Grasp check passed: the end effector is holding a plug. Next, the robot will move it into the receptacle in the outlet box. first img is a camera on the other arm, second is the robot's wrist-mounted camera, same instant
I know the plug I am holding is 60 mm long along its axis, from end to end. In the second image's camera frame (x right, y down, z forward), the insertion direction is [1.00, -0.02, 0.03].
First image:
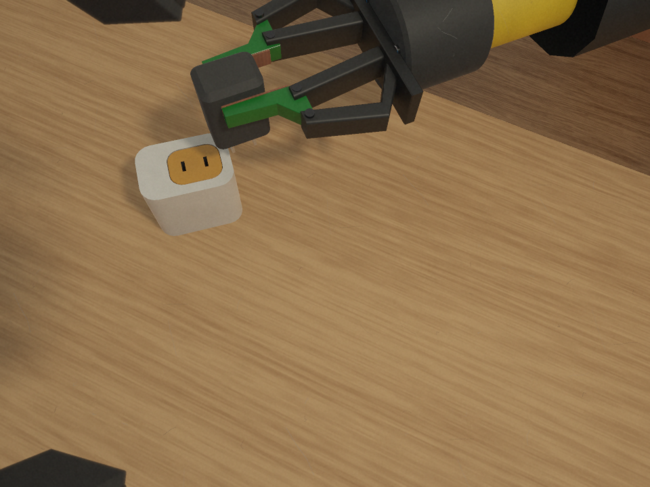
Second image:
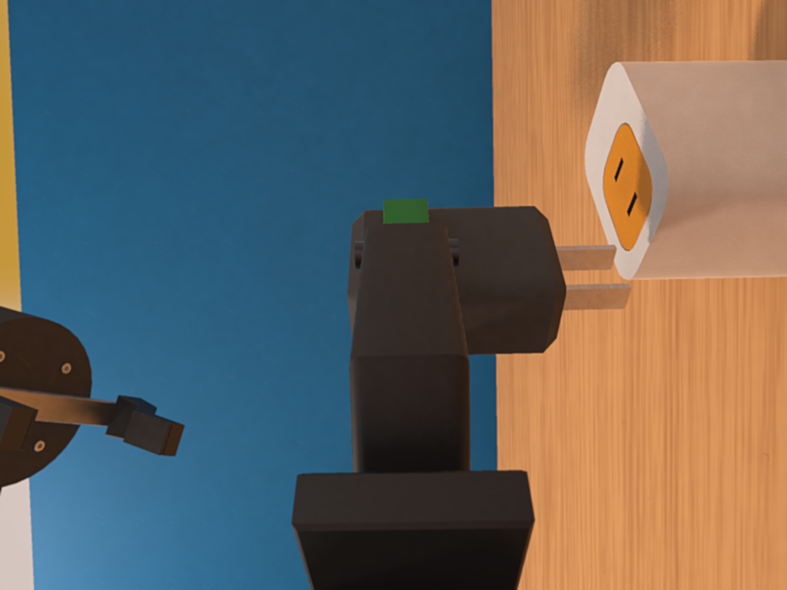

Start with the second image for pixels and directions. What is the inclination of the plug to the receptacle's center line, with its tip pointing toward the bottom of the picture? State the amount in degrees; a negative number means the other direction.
-0.4
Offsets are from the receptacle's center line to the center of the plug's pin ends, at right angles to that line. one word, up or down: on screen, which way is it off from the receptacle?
down
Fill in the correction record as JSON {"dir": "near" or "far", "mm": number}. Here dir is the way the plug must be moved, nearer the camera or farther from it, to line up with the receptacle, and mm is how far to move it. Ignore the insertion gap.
{"dir": "far", "mm": 20}
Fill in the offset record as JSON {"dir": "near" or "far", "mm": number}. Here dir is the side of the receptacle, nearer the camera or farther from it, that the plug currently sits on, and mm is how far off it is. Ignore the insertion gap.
{"dir": "near", "mm": 20}
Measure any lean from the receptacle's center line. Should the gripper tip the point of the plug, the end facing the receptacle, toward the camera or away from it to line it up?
Away from it
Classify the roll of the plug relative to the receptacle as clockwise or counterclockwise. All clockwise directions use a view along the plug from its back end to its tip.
counterclockwise
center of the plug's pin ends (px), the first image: [243, 144]
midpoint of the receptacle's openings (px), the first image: [194, 163]
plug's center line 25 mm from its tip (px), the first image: [236, 118]
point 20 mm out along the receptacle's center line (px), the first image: [187, 142]
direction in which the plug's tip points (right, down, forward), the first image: [-0.03, 0.37, 0.93]
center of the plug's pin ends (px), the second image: [621, 276]
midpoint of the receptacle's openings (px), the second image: [625, 186]
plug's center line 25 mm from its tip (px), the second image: [508, 278]
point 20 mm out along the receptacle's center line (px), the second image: [545, 188]
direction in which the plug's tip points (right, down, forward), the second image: [1.00, -0.02, -0.02]
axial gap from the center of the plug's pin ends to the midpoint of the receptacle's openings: 8 mm
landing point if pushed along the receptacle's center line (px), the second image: [658, 275]
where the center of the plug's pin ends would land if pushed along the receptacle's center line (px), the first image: [244, 153]
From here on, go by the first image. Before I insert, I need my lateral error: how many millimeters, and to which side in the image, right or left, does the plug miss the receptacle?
29 mm, right
